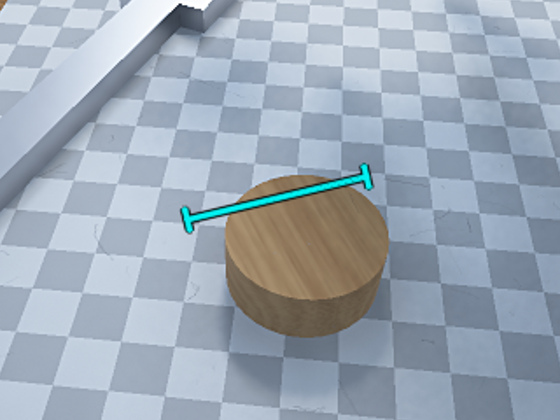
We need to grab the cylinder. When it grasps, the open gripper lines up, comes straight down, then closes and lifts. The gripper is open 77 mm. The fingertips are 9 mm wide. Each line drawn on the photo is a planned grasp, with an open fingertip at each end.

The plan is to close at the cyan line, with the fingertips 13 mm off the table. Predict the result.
It slips out as the fingers close.
